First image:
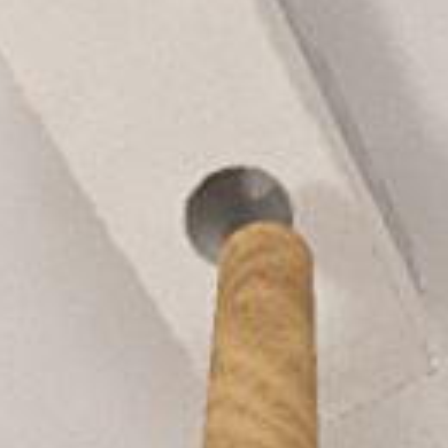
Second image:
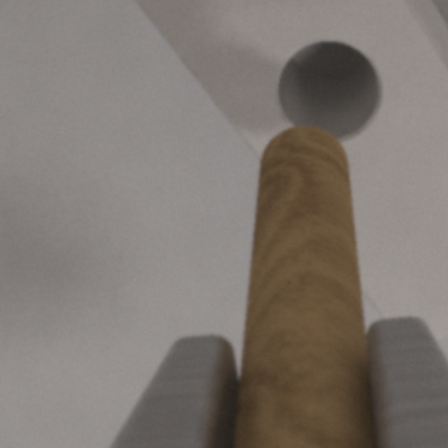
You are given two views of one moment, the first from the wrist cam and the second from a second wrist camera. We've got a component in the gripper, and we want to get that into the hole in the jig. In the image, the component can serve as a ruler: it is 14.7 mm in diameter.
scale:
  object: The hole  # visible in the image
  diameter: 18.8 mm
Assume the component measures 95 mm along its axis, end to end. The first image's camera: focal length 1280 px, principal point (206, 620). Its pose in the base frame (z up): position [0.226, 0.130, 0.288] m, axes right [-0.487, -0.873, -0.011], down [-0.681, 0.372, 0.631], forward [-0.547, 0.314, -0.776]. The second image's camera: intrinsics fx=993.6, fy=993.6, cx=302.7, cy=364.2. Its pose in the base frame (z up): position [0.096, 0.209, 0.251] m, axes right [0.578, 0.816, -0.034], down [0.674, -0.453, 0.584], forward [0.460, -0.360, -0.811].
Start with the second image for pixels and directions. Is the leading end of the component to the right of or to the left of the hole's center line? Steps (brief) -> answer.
Tip at (304, 164), hole at (328, 92)
Gap along the axis ≈ 24.0 mm
Pushed straight in, it lands at (308, 110)
Its miss has a component of 18.8 px to the left
Scale that way ≈ 5.37 px/mm
Offset = 18.8 / 5.37 = 3.5 mm
=> Left
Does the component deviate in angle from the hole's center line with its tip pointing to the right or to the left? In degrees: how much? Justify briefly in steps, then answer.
Tip at (304, 164)
50 mm back along its center line: (304, 314)
If it were straight, that would be at (291, 329)
The difference has a component of 12.7 px to the right
At about 7.92 px/mm, that's 12.7 / 7.92 = 1.6 mm
Its tail end leans asin(1.6 / 50) = 2° that way, so its tip points to the left
=> 2 degrees left
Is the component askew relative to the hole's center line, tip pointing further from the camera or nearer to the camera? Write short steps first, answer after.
If it were straight, the component would be seen about 24° from end-on
It's seen about 22° from end-on
Its tail end leans 24 - 22 = 2° nearer to the camera, so its tip points further from the camera
=> Further
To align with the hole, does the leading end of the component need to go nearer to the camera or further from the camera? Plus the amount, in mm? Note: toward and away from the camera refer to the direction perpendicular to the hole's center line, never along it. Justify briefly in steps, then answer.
The second image: tip at (304, 164), hole at (328, 92)
The first image: tip at (266, 261), hole at (239, 221)
Let g be the gap along the axis, d the offset away from the second image's camera, and s the offset to the right in the second image
s ≈ -3.5 mm
In the second image it looks 11.7 mm out along the axis: 0.35 g + 0.94 d + 0.02 s = 11.7
In the first image it looks 6.2 mm out along the axis: 0.37 g - 0.91 d - 0.18 s = 6.2
Solving: g = 23.9 mm, d = 3.6 mm
=> 3.6 mm nearer
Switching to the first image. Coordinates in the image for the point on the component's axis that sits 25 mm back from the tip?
(263, 341)
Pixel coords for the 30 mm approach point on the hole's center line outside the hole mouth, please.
(240, 296)
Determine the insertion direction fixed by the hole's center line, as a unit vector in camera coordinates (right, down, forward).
[0.01, -0.63, 0.78]
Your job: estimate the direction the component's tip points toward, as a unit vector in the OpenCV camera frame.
[0.05, -0.66, 0.75]
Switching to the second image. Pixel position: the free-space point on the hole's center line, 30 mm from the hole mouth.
(325, 160)
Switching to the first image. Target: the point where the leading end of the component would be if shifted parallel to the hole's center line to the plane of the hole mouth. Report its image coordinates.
(262, 204)
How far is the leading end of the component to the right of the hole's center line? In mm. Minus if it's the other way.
4.2
